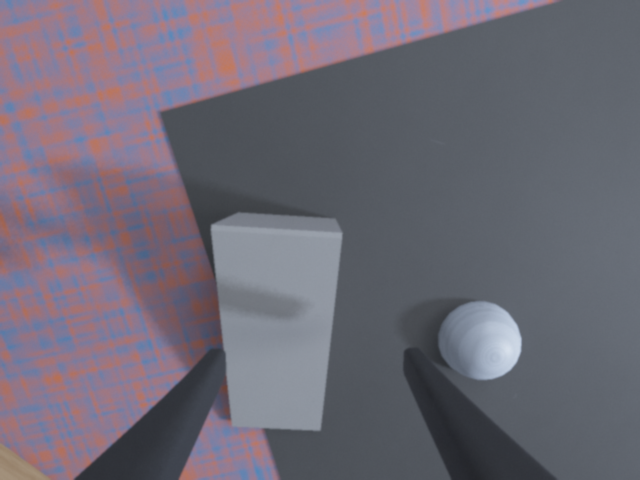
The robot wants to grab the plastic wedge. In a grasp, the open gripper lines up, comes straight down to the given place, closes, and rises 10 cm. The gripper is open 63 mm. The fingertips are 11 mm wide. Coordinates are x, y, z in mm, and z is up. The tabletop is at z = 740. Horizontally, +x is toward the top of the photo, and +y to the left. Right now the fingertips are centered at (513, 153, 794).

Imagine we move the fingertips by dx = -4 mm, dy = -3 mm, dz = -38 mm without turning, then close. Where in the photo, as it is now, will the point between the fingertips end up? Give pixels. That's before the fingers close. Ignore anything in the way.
(321, 326)

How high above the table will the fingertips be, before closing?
15 mm

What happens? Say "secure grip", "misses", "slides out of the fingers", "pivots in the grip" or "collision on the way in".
collision on the way in
